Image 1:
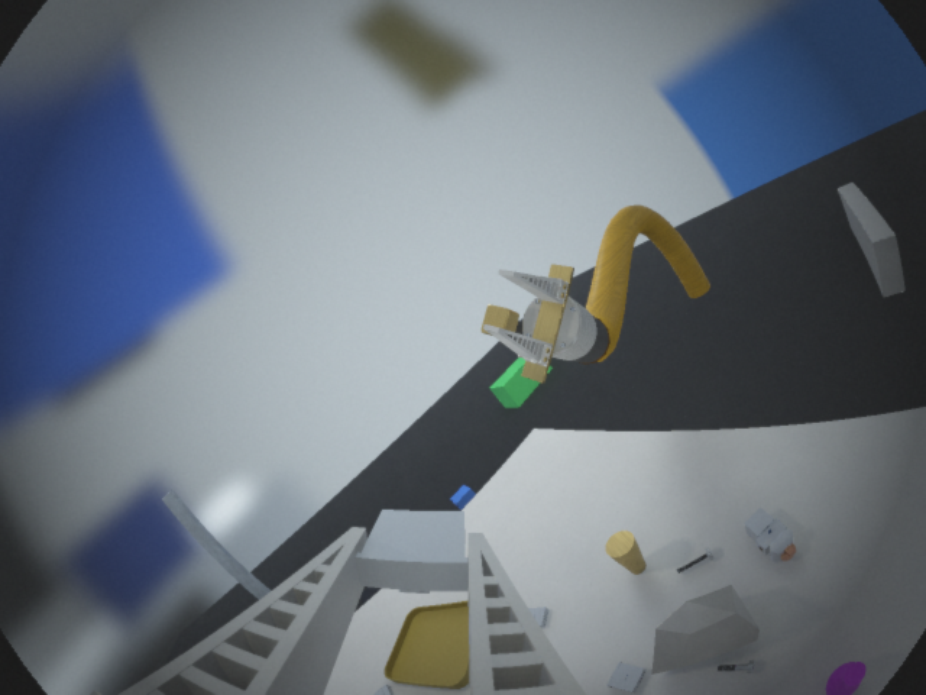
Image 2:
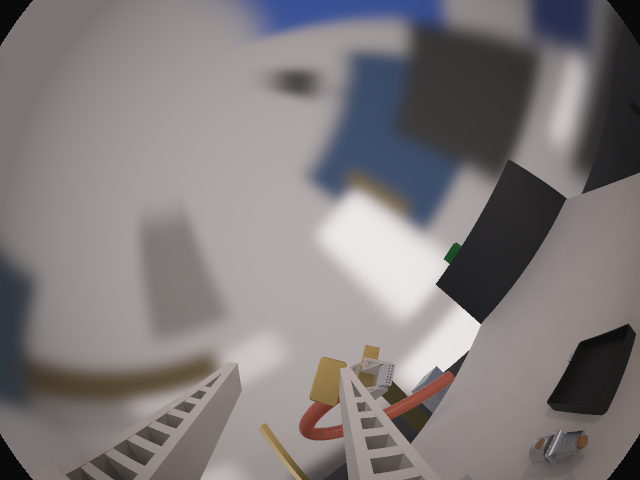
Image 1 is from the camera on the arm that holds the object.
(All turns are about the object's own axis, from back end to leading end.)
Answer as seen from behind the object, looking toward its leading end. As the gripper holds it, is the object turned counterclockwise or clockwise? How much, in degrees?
Counterclockwise, 1°
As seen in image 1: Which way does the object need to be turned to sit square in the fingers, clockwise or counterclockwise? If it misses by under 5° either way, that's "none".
none
